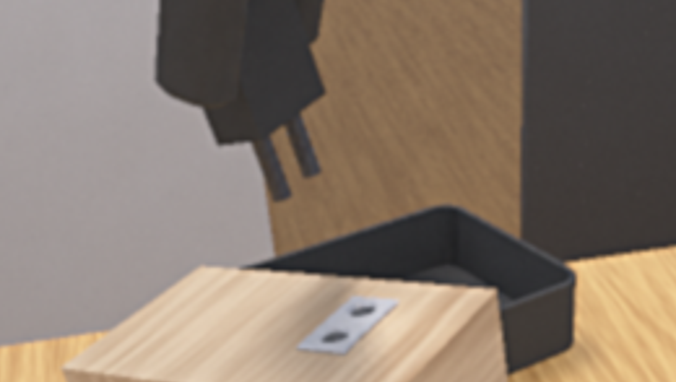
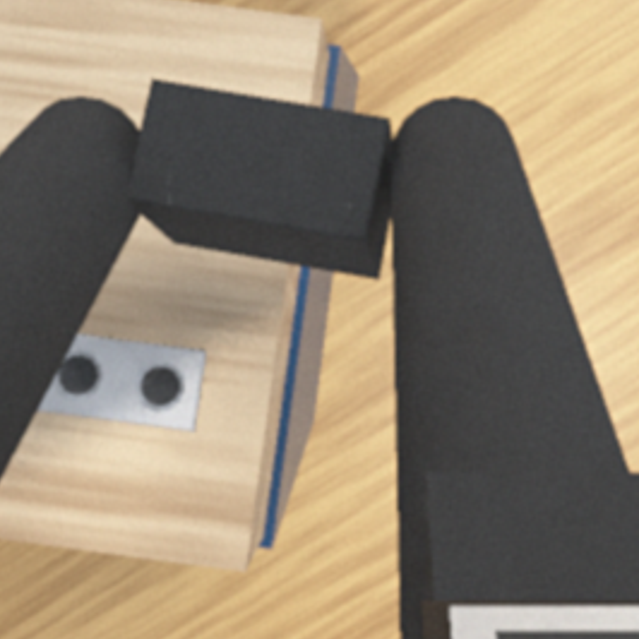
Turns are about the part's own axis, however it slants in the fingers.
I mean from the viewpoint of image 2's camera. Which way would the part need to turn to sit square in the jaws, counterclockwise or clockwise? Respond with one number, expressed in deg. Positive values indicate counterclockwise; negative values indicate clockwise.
11
